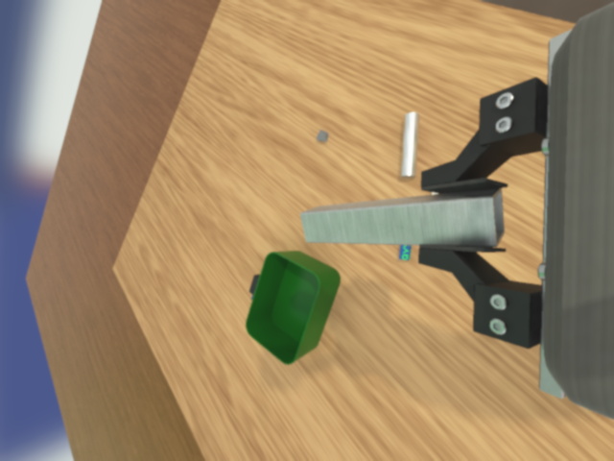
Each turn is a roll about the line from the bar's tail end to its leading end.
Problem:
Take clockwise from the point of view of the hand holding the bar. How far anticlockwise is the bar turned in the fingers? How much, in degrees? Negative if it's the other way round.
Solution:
19
